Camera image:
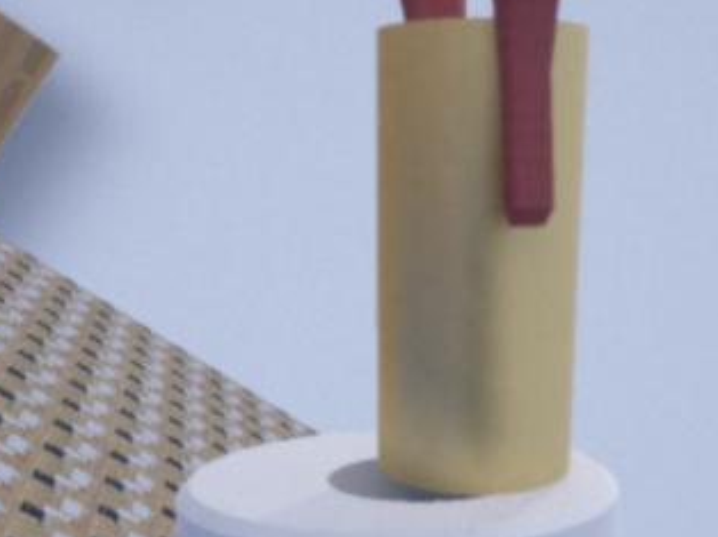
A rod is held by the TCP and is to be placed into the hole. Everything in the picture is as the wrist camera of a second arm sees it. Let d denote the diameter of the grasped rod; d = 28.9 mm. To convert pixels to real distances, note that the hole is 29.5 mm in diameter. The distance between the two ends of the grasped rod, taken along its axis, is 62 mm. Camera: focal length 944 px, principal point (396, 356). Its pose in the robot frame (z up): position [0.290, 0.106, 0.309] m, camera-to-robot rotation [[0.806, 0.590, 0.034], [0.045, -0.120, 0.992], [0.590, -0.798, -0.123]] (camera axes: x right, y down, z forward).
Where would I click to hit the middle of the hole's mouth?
(425, 475)
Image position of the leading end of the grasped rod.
(472, 460)
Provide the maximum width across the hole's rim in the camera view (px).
198 px
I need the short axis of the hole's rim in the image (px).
48 px
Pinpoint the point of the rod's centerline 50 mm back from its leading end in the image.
(479, 118)
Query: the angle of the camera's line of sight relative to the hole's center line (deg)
76 degrees
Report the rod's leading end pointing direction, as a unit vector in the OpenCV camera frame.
[0.00, 0.97, 0.23]
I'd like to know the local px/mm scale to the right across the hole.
6.7
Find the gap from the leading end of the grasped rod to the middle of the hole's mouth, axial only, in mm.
1.8 mm
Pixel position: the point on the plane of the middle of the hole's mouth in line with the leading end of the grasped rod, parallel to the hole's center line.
(473, 471)
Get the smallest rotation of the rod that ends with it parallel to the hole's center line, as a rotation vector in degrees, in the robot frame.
[-5, -2, -4]
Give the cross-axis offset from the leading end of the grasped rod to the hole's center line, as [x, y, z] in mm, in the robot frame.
[-5.6, -2.0, -4.3]
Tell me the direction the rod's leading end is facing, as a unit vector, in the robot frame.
[0.58, 0.11, -0.81]
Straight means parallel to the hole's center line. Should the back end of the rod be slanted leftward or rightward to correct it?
It should be slanted leftward.
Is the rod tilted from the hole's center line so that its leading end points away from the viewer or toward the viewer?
away
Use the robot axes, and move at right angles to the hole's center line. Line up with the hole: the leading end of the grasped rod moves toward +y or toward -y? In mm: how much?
-y, 2.0 mm
